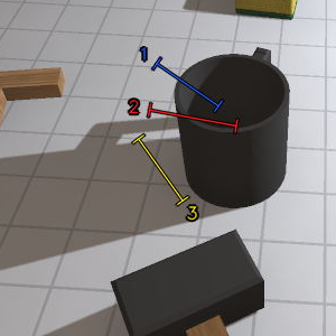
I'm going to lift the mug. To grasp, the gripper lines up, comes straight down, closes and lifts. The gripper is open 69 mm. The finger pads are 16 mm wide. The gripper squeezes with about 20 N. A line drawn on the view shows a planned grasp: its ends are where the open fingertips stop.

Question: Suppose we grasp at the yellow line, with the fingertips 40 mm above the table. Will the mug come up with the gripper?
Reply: No
